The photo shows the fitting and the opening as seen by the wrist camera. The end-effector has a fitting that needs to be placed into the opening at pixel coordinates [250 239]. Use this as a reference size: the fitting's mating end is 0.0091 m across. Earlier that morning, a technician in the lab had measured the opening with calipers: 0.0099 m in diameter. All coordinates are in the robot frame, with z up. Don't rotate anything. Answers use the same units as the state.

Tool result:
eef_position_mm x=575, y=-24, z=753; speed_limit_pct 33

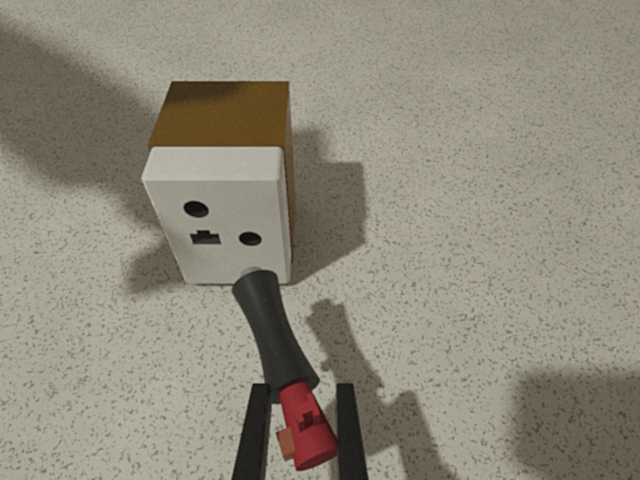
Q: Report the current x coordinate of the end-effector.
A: 575 mm

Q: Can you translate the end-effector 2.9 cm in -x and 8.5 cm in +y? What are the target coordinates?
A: x=546, y=61, z=753
